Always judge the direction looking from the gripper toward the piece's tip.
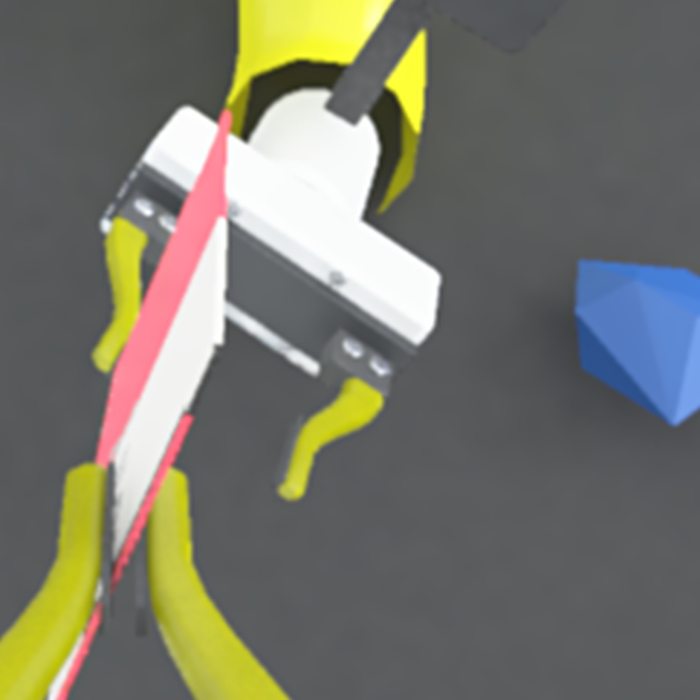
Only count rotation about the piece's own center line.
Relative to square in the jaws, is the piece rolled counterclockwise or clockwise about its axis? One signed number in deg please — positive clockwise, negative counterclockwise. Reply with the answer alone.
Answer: 20
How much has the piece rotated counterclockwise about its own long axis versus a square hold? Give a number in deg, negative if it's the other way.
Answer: -20
